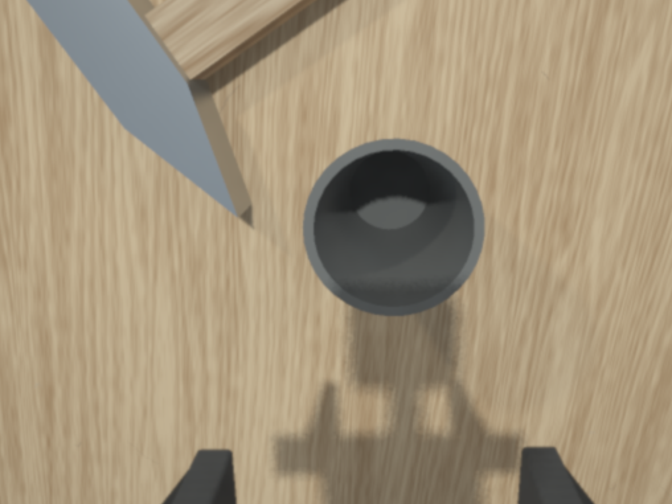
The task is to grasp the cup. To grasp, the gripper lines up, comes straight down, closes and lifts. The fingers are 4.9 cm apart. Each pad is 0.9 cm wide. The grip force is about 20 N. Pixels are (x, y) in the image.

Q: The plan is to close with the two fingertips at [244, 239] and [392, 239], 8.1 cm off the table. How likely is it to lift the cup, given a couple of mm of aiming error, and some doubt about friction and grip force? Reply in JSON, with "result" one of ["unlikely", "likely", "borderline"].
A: {"result": "borderline"}
